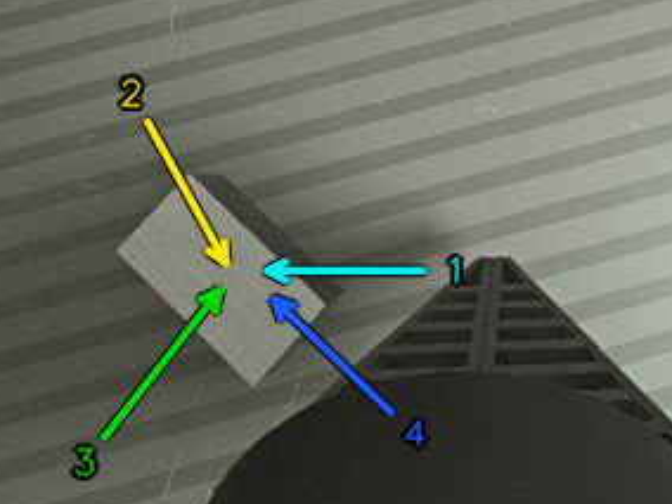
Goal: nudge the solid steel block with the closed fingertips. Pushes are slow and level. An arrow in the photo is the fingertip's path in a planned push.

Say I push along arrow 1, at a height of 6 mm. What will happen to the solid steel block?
It slides, and turns clockwise by about 15° (seen from above).
